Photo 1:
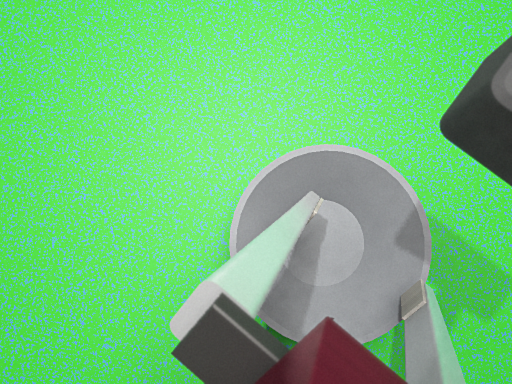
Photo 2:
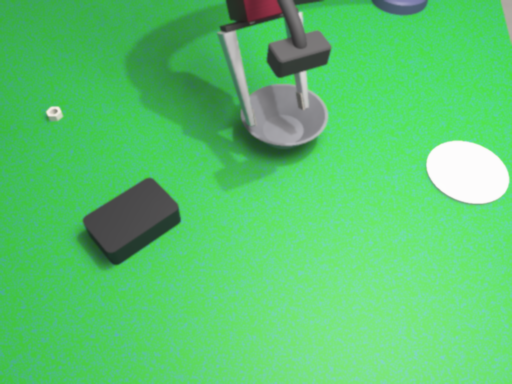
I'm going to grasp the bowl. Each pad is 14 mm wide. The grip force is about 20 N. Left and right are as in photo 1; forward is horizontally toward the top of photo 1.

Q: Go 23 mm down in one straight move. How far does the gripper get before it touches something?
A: About 4 mm
